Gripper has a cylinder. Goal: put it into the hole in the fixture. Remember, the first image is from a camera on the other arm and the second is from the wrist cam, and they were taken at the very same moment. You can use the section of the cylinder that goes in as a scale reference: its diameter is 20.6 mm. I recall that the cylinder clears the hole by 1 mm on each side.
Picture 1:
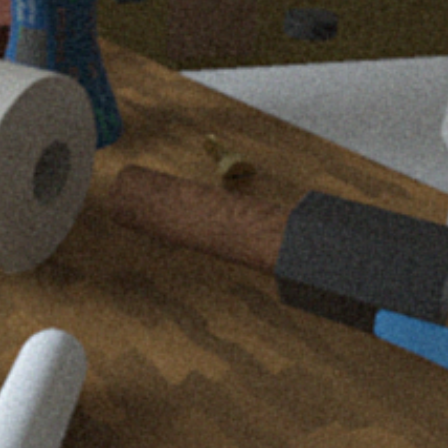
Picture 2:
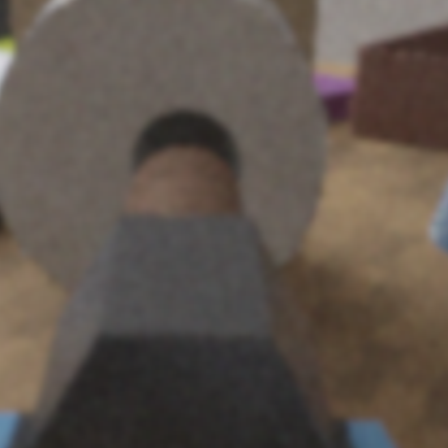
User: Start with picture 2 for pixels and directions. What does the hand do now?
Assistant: It's lined up and straight, so push it straight in.
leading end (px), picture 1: [123, 194]
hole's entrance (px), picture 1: [52, 172]
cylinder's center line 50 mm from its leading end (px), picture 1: [268, 237]
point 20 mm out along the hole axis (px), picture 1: [101, 187]
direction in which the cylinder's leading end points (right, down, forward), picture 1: [-0.85, -0.20, 0.49]
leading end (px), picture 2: [184, 205]
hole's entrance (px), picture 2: [185, 167]
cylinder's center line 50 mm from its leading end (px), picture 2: [184, 301]
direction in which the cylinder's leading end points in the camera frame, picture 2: [-0.01, -0.45, 0.89]
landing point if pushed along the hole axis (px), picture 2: [185, 166]
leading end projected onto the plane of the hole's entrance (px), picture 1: [52, 172]
